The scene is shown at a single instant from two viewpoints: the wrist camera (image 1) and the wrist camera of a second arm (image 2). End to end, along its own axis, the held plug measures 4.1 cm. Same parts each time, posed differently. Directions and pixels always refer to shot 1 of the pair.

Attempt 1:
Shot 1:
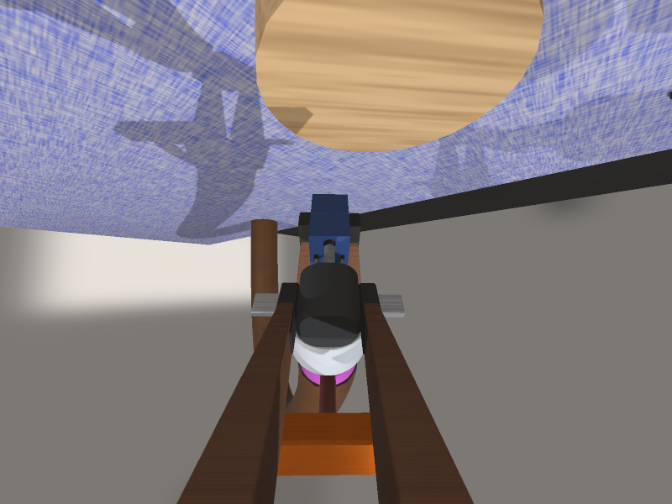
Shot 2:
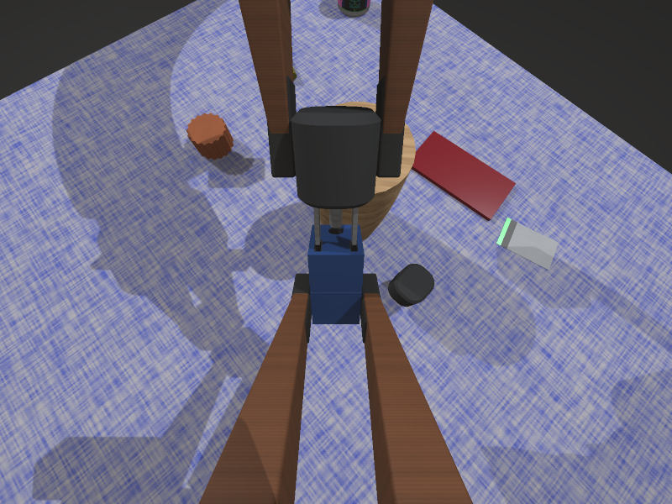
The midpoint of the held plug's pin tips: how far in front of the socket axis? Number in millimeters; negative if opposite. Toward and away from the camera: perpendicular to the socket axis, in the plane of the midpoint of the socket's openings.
0.0
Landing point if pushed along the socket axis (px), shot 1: [329, 252]

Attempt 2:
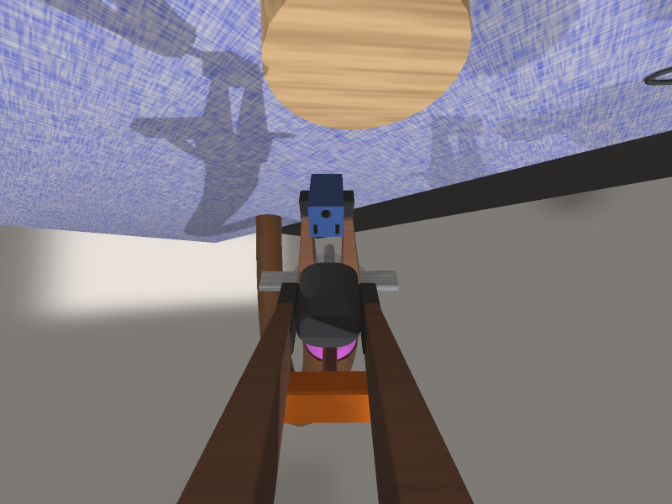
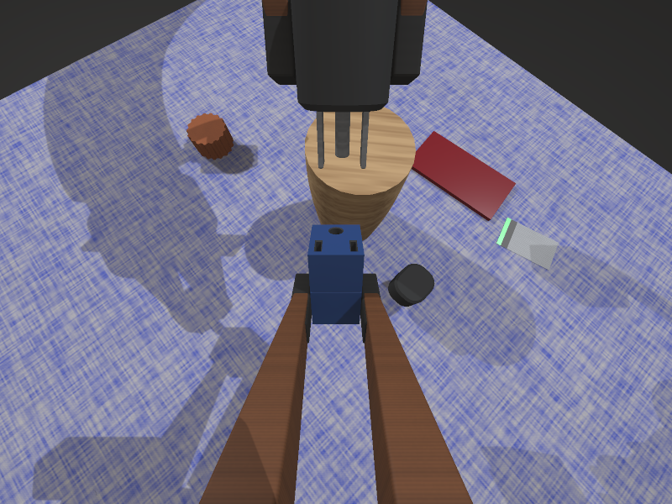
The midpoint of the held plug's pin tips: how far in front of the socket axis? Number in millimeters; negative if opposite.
+2.1
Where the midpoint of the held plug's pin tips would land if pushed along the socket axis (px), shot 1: [329, 219]

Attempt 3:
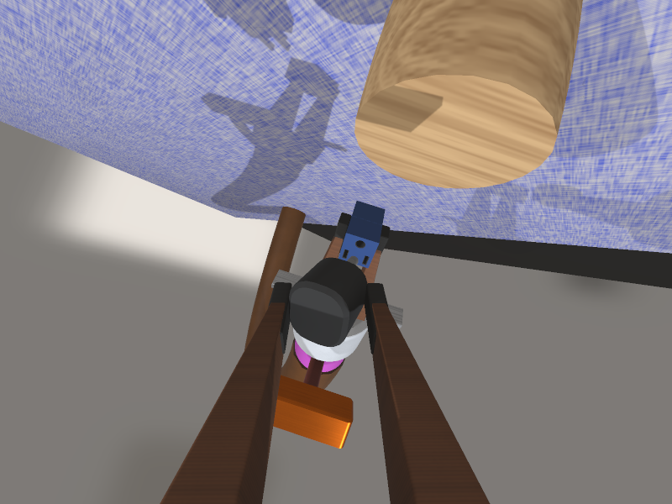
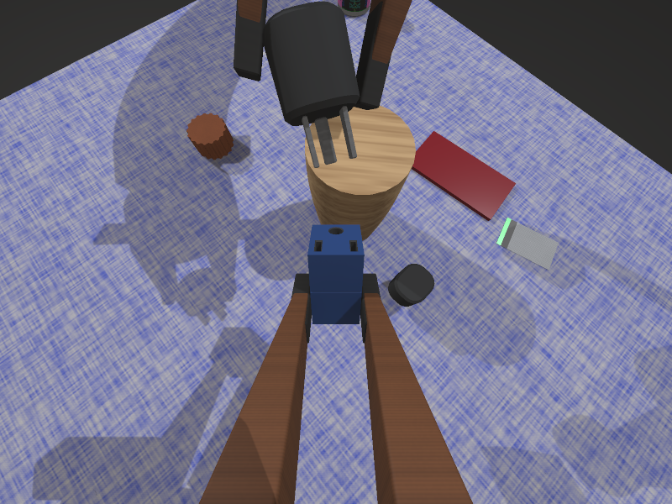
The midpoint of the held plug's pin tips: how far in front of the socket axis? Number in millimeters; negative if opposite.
+10.0
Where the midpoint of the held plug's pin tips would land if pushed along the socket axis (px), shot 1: [360, 238]

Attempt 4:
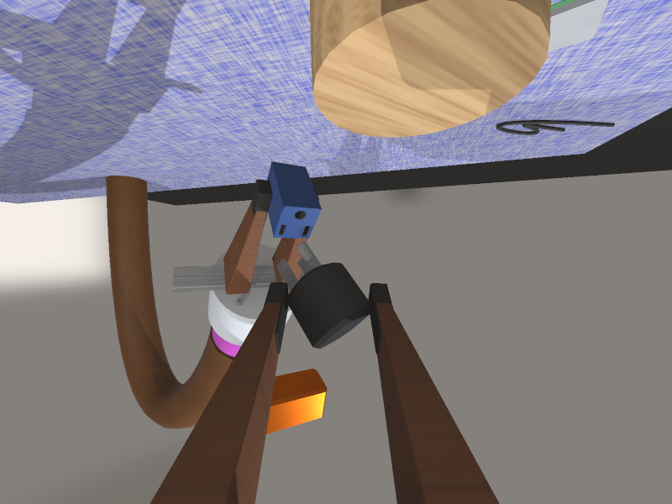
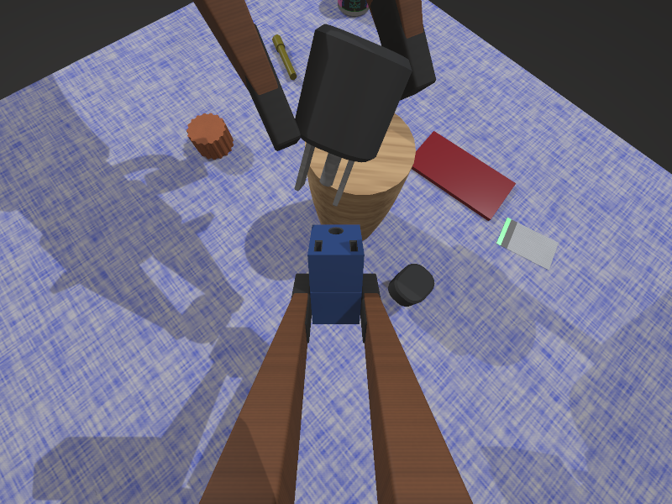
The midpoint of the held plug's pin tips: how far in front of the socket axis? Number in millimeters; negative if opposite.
+1.9
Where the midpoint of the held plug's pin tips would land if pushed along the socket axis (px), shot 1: [287, 223]

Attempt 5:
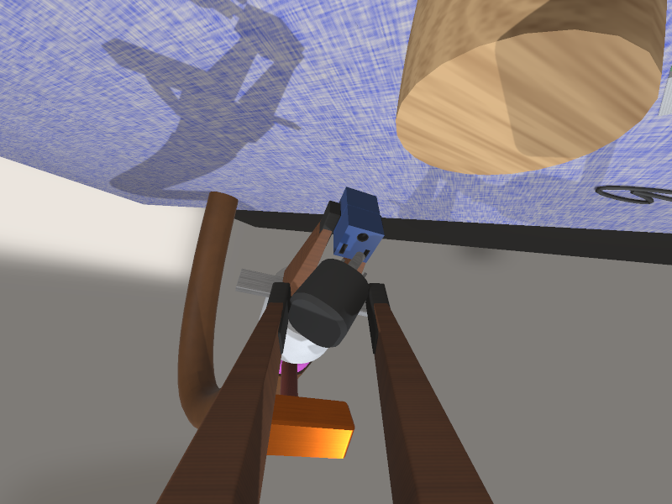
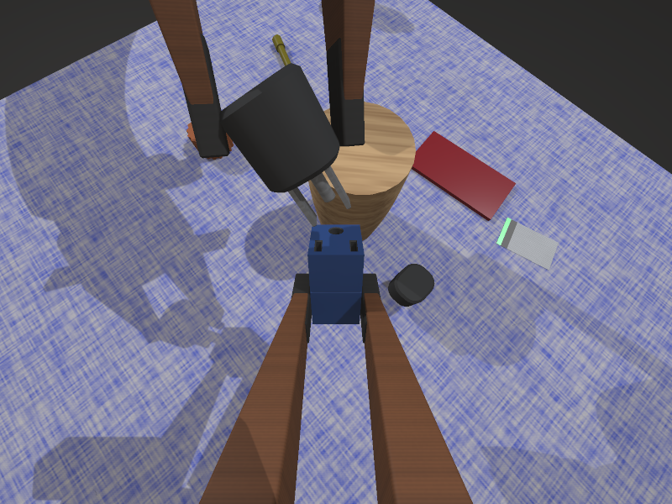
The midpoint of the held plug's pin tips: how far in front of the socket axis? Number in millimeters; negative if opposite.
+0.8
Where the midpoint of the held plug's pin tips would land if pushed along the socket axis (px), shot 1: [355, 244]
